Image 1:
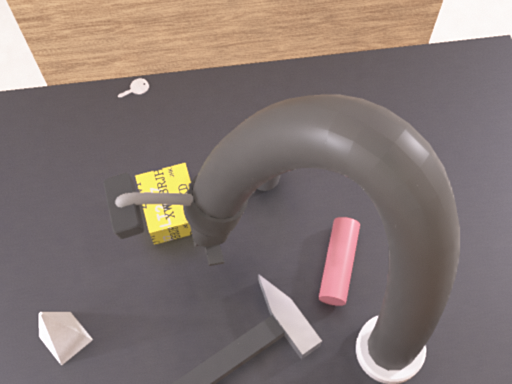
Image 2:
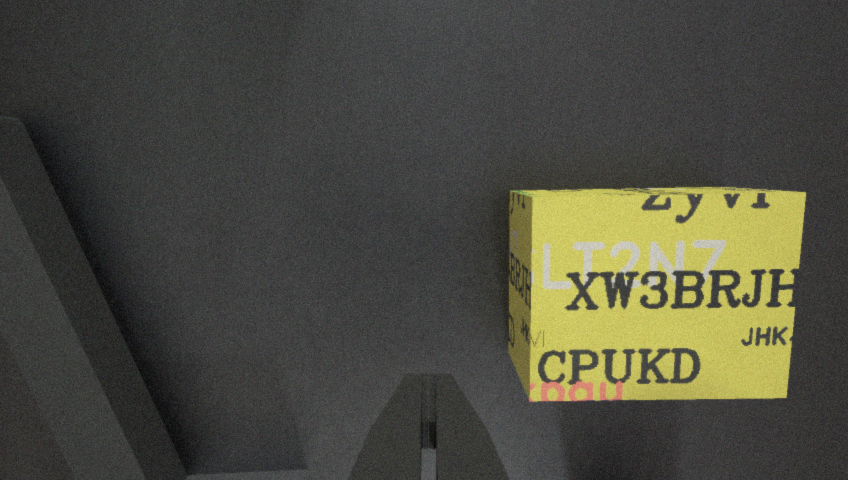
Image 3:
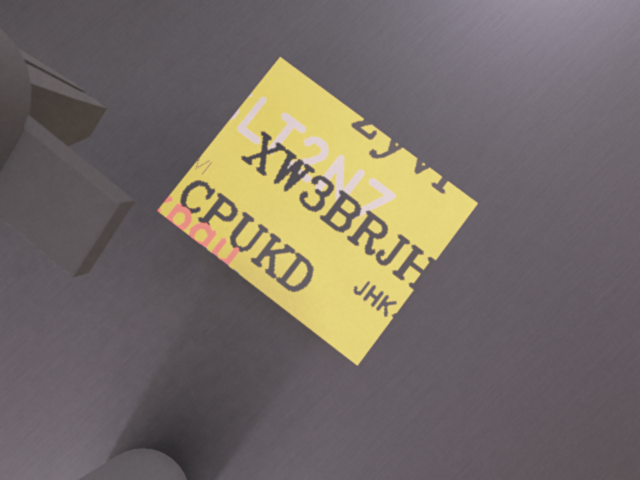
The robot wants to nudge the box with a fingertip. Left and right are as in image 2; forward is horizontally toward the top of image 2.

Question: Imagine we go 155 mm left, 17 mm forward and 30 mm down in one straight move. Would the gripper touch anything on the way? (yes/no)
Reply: no
